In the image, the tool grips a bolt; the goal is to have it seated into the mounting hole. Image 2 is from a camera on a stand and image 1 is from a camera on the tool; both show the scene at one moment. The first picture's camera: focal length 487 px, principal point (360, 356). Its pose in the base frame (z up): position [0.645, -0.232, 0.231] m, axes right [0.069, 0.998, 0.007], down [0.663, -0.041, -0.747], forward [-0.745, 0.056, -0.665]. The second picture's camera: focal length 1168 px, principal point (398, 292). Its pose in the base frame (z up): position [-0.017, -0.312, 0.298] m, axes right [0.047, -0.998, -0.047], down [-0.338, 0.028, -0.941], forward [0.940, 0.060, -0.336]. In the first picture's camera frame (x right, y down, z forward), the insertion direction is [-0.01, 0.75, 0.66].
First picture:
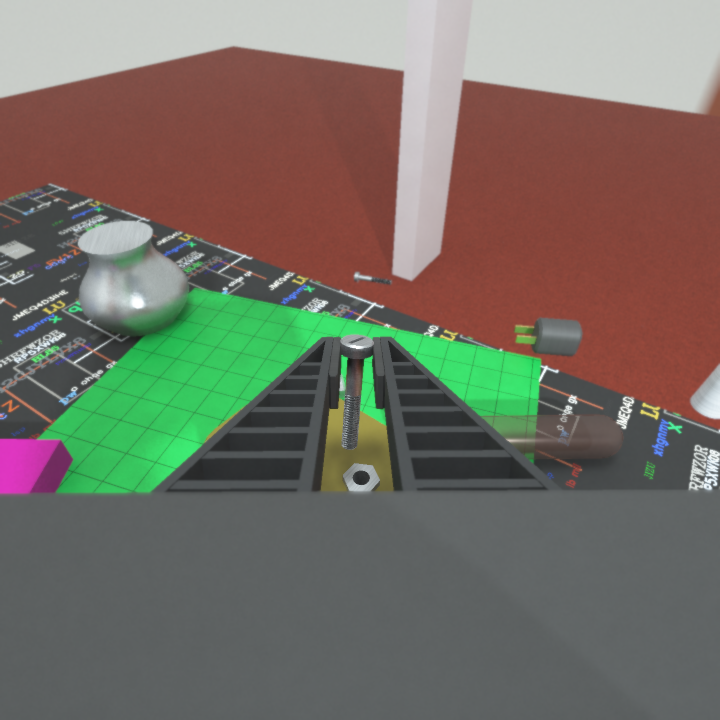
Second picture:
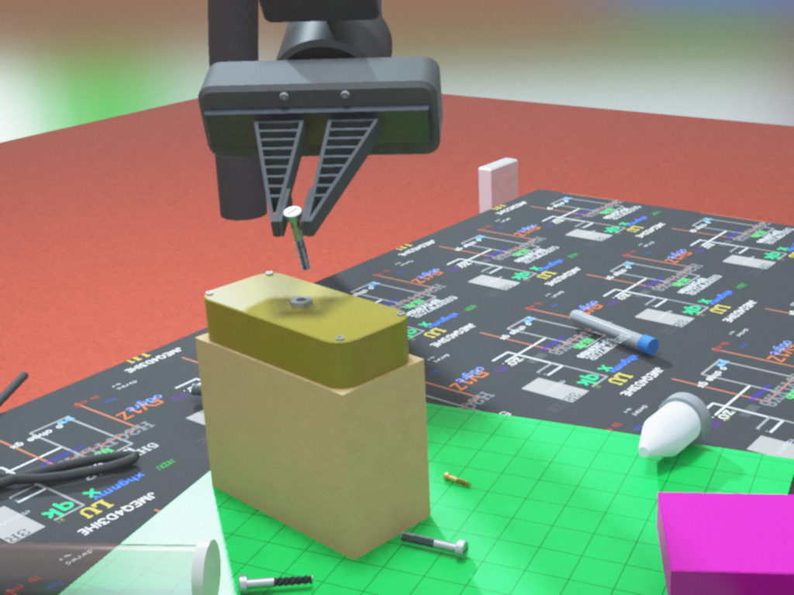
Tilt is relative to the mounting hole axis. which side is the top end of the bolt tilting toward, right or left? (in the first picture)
right
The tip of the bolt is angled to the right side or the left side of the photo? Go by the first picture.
It is angled to the left side.
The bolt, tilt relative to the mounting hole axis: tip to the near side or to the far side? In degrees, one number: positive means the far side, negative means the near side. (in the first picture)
-18
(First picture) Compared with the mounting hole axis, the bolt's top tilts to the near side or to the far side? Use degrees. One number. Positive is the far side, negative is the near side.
+18
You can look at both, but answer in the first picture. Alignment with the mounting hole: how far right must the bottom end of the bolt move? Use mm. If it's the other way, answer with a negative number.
+3.8
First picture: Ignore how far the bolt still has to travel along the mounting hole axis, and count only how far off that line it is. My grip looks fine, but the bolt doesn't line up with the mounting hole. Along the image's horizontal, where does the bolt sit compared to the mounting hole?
To the left of it.
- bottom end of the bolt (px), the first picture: (349, 445)
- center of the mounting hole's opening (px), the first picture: (361, 477)
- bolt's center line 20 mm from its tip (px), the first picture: (353, 388)
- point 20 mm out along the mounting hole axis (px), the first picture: (361, 439)
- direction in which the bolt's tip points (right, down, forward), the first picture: [-0.07, 0.91, 0.40]
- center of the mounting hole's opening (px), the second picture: (301, 299)
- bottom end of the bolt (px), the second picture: (306, 268)
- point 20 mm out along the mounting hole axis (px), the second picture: (298, 263)
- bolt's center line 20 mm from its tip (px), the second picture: (298, 236)
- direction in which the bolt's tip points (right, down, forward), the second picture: [0.15, 0.79, 0.60]
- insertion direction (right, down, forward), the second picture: [0.05, 0.94, 0.34]
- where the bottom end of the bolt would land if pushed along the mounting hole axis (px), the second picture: (308, 299)
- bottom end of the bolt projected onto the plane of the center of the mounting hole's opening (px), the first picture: (349, 478)
